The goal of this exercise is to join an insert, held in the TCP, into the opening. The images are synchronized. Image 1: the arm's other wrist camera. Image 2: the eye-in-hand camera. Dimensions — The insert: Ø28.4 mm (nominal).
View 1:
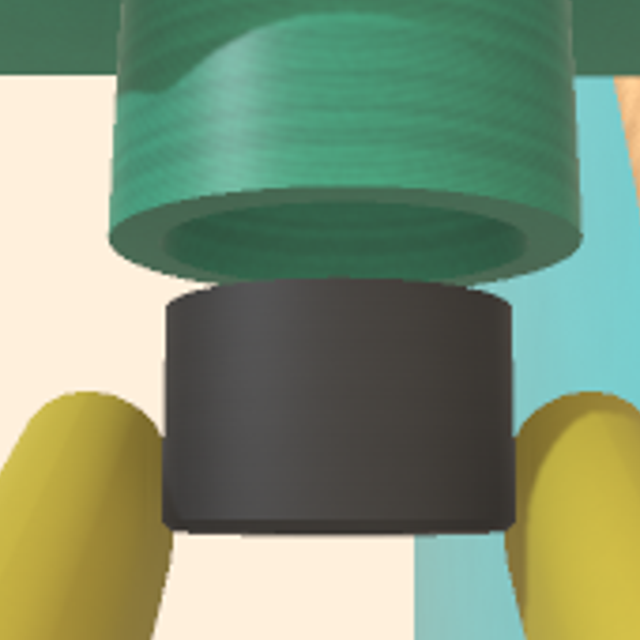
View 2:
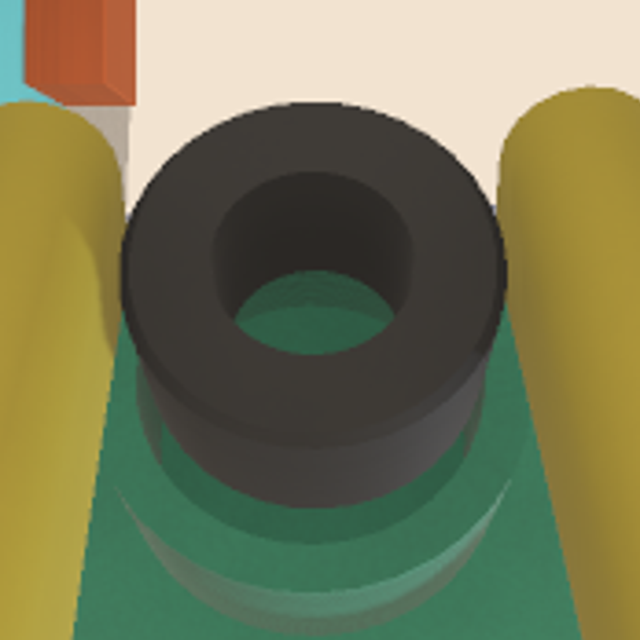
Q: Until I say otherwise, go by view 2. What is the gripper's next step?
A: It's lined up and straight, so guide it straight in.
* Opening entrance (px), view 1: (345, 249)
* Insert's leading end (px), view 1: (338, 312)
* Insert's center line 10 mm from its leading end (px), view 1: (338, 432)
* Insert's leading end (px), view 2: (315, 349)
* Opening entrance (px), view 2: (310, 377)
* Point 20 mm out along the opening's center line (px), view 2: (306, 288)
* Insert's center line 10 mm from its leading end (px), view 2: (313, 304)
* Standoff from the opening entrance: 5.2 mm
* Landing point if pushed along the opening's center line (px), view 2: (315, 369)
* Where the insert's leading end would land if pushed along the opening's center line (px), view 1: (338, 251)
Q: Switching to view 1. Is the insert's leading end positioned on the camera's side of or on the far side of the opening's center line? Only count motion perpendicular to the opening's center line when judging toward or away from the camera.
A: Far side
